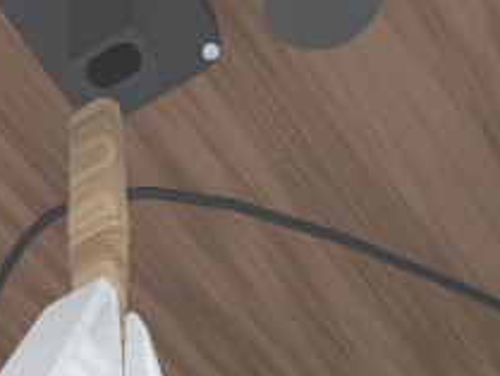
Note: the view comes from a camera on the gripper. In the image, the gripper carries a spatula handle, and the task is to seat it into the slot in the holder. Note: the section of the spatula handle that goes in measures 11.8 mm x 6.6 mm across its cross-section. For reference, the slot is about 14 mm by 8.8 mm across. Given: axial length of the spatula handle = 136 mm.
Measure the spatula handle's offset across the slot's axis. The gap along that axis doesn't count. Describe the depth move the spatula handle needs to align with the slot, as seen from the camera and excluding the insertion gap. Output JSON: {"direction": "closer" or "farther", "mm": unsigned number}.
{"direction": "closer", "mm": 2.9}
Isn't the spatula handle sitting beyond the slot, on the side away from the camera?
Yes
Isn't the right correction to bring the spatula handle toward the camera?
Yes
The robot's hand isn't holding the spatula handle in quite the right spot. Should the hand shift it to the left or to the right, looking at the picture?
It should shift it to the right.
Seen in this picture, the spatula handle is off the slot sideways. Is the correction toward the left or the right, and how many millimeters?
Toward the right, 4.7 mm
